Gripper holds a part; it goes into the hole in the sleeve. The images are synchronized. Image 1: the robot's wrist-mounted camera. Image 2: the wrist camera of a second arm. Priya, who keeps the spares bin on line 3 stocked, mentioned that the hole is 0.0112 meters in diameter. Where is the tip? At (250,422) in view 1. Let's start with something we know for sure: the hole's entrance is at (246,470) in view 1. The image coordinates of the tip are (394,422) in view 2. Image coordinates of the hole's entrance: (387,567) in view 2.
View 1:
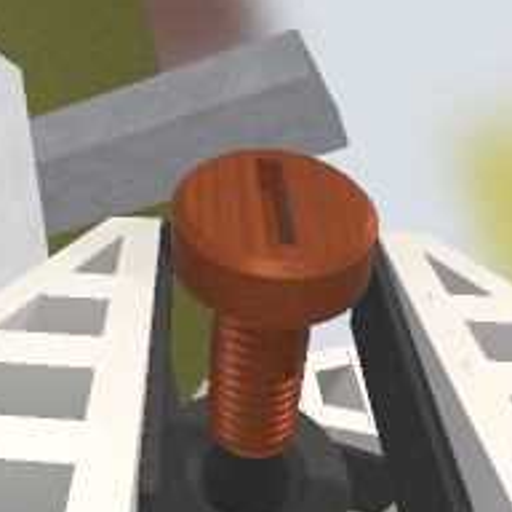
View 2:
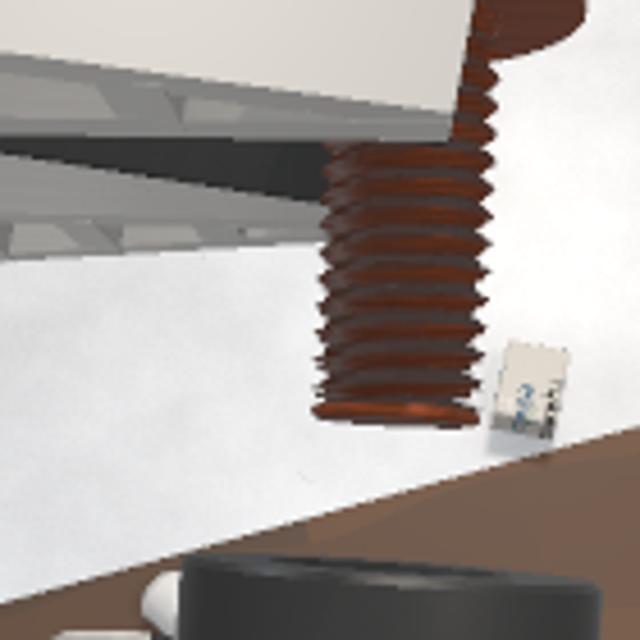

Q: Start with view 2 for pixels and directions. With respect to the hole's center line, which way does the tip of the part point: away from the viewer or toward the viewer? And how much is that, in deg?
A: 0.0°
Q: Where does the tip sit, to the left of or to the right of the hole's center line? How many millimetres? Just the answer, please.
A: 0.0 mm
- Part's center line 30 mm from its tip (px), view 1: (274,201)
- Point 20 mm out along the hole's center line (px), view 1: (260,344)
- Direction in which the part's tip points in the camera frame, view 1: [0.00, 0.87, 0.49]
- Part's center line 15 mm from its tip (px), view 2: (408,163)
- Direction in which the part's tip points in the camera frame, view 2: [-0.06, 1.00, -0.06]
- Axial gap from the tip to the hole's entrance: 8.2 mm
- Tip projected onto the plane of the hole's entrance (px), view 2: (387,567)
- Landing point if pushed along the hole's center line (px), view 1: (245,470)
